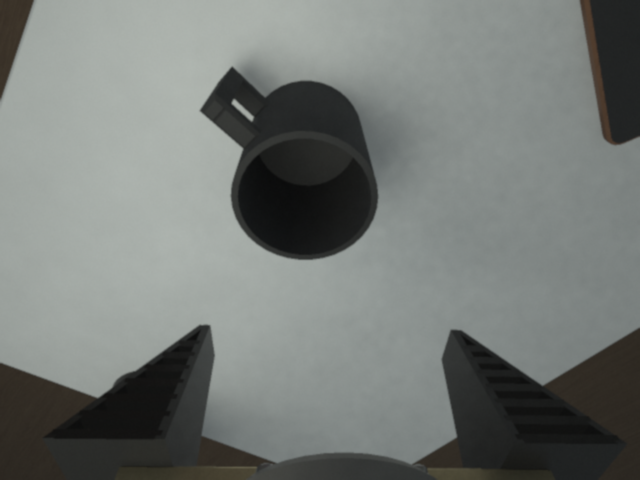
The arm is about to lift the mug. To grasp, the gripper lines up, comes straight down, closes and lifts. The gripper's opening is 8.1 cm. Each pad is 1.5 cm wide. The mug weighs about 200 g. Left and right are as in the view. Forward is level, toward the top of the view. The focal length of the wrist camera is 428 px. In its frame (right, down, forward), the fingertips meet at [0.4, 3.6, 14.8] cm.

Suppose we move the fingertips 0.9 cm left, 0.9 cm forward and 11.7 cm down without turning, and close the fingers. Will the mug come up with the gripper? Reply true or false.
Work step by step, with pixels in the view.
Open fingertips: [235, 167] and [380, 172]
Their height above the table: 5.6 cm
Way in: clear.
The fingers overlap it by 3.0 cm from their tips.
Width at the pads: 7.4 cm
Once gripped, the pads press on it head-on.
Weight: about 200 g
Center of mass: [298, 154], 0.3 cm horizontally from the middle of where it's gripped
The pads can hold that.
Answer: true

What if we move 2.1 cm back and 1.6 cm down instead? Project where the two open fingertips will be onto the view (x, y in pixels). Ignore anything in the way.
[227, 344] and [427, 347]

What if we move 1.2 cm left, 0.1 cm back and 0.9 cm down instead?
[183, 324] and [405, 328]
